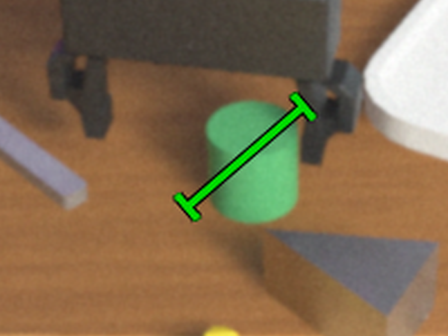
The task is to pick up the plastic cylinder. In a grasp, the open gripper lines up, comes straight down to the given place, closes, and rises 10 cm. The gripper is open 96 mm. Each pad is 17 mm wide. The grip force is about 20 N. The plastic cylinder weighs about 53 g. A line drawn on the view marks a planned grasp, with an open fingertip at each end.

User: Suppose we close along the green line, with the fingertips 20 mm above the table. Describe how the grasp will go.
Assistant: It's held firmly, and lifts cleanly.
